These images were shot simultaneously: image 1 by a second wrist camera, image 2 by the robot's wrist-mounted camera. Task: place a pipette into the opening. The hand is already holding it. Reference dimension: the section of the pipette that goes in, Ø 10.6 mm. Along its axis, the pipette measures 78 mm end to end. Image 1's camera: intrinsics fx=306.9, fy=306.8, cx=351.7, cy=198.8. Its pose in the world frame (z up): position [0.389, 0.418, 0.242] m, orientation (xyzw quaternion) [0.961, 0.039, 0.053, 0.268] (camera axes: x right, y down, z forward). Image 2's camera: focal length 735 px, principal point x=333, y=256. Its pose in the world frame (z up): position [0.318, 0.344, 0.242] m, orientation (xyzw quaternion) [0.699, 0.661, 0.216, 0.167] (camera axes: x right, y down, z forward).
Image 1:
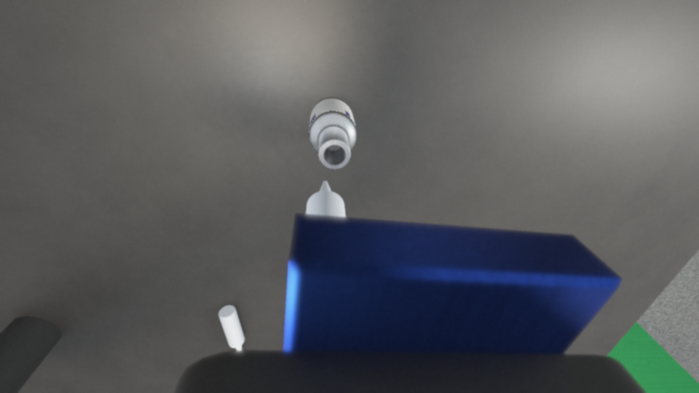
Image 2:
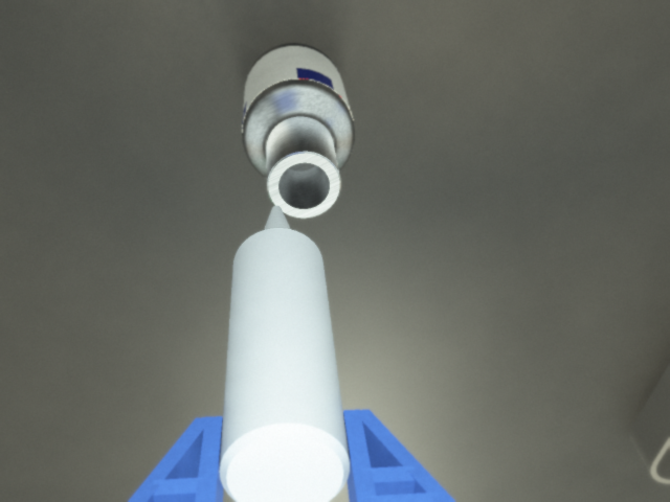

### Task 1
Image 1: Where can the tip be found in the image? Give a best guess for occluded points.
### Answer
x=325, y=182

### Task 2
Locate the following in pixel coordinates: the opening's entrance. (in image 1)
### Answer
x=334, y=155

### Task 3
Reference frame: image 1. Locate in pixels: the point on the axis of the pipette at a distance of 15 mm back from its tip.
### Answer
x=325, y=196

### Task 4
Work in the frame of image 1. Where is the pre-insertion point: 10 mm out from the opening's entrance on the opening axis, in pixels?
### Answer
x=335, y=162

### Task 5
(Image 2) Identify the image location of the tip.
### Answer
x=276, y=209

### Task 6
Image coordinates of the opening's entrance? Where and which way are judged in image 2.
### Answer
x=304, y=186

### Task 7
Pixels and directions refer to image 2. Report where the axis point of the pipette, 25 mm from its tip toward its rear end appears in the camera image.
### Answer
x=278, y=268

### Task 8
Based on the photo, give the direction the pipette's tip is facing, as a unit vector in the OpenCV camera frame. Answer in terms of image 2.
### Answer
[-0.08, -0.52, 0.85]

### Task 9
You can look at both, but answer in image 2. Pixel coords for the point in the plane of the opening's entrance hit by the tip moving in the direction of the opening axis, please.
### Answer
x=275, y=169

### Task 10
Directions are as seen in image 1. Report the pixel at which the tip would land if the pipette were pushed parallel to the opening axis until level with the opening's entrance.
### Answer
x=325, y=165

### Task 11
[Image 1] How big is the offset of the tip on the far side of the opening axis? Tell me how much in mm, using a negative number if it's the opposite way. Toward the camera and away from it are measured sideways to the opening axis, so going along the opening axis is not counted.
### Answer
6.3
